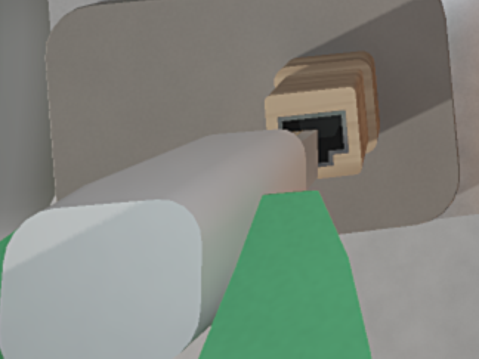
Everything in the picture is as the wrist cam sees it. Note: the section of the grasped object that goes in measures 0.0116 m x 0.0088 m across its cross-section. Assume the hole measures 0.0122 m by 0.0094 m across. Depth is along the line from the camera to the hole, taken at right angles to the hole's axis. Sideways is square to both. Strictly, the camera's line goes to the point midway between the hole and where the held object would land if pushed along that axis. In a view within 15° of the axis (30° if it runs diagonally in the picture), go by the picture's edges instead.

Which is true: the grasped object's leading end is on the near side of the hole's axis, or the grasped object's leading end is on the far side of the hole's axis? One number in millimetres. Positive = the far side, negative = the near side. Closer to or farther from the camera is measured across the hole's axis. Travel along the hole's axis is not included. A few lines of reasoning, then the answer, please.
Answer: Tip at [278, 156], hole at [313, 135]
Gap along the axis ≈ 32.1 mm
Pushed straight in, it lands at [317, 94]
Its miss has a component of 37.7 px to the near side
Scale that way ≈ 4.96 px/mm
Offset = 37.7 / 4.96 = 7.6 mm
So: -7.6
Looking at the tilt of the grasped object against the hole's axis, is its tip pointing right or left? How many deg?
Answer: 7 degrees right
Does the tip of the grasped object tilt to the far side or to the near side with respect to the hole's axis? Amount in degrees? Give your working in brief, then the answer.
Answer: Tip at [278, 156]
30 mm back along its center line: [197, 215]
If it were straight, that would be at [202, 279]
The difference has a component of 50.3 px to the near side
At about 10.66 px/mm, that's 50.3 / 10.66 = 4.7 mm
Its tail end leans asin(4.7 / 30) = 9° that way, so its tip points to the far side
So: 9 degrees to the far side
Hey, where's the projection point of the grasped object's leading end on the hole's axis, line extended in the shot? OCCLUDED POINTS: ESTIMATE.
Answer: [273, 212]
